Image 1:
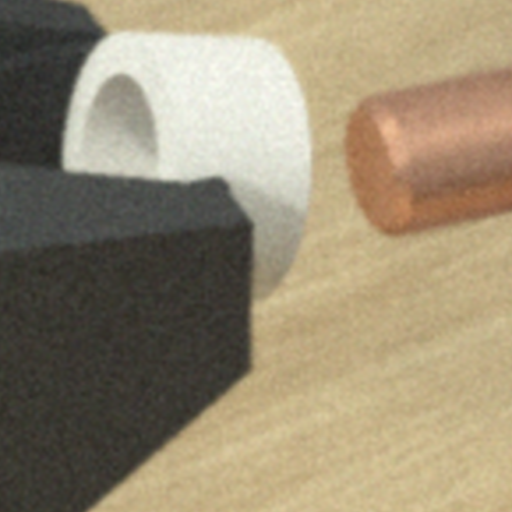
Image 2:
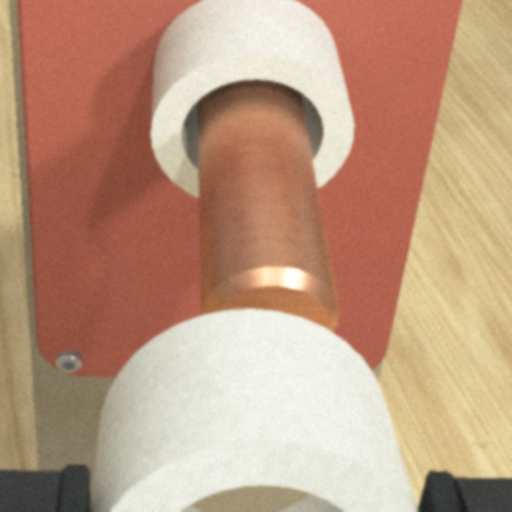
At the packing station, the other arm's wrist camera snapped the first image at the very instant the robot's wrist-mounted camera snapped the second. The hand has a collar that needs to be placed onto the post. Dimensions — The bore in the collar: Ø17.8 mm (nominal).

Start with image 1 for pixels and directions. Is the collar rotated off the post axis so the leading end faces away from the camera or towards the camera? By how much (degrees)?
away, 8.5°

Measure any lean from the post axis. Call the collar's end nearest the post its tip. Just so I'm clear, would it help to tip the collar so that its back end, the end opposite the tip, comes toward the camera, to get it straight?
No

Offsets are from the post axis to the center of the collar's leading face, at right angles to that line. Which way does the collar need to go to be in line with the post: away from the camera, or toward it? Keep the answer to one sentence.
It needs to go toward the camera.

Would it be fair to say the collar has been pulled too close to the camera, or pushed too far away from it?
pushed

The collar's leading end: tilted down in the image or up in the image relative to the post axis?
down

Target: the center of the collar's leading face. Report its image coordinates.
(249, 172)

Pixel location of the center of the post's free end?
(369, 169)

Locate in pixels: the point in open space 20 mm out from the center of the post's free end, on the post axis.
(171, 213)

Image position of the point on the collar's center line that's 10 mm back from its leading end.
(153, 170)

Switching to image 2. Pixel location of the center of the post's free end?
(271, 325)

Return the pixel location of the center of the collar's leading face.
(243, 433)

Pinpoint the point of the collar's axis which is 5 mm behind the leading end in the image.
(248, 483)

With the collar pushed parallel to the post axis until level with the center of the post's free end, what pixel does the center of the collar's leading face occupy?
(237, 322)

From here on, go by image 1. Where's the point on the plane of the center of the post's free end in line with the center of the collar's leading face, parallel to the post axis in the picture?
(355, 149)
